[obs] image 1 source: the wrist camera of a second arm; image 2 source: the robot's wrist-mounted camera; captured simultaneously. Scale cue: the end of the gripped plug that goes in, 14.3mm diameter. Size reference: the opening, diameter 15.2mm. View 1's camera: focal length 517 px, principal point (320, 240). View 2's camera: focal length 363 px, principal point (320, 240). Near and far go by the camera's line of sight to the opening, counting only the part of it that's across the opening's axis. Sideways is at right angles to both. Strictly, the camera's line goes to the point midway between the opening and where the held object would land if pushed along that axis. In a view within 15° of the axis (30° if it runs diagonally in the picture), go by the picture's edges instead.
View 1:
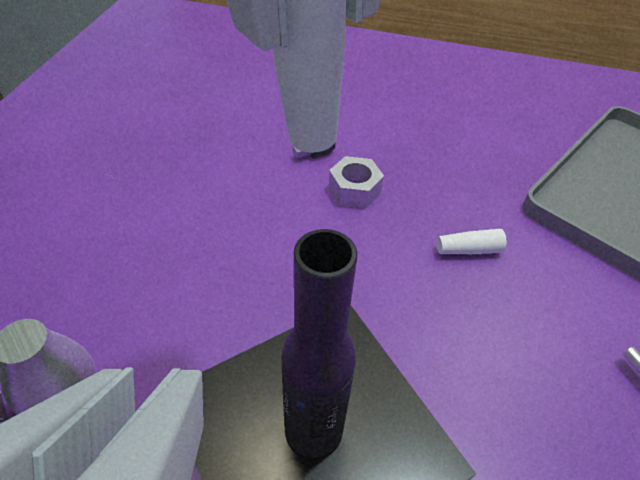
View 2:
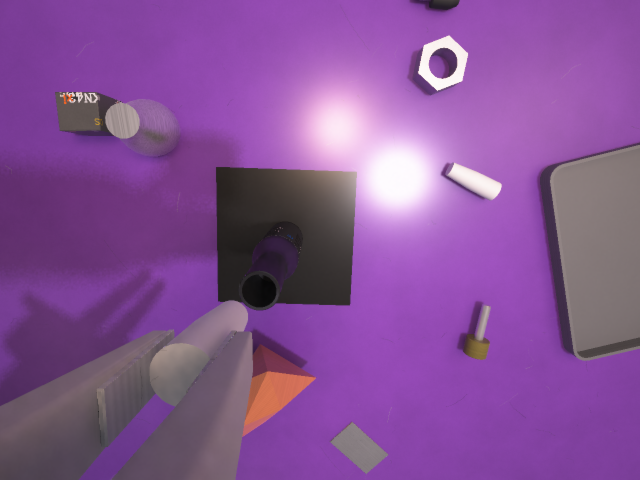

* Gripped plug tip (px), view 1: (313, 137)
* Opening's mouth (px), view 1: (325, 251)
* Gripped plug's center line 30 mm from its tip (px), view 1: (306, 6)
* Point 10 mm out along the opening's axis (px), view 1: (327, 228)
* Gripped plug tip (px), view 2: (232, 316)
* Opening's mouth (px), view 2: (259, 291)
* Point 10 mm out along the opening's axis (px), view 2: (255, 298)
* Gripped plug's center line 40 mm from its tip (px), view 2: (182, 375)
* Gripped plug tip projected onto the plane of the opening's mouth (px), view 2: (252, 282)
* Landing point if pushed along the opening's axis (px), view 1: (309, 246)

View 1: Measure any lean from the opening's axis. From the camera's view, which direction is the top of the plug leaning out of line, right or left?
Left

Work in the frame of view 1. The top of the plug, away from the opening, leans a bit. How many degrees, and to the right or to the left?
4° to the left

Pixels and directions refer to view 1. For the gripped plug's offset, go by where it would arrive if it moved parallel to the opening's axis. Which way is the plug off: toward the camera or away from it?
Away from the camera, 2 mm.

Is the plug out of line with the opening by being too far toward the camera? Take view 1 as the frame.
No

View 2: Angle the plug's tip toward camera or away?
toward

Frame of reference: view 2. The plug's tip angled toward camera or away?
away

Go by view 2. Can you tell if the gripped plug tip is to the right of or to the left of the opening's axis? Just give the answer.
Left

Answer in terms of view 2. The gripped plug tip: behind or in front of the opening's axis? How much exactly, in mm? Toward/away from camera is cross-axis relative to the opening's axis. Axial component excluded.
In front, 2 mm

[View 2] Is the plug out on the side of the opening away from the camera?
No
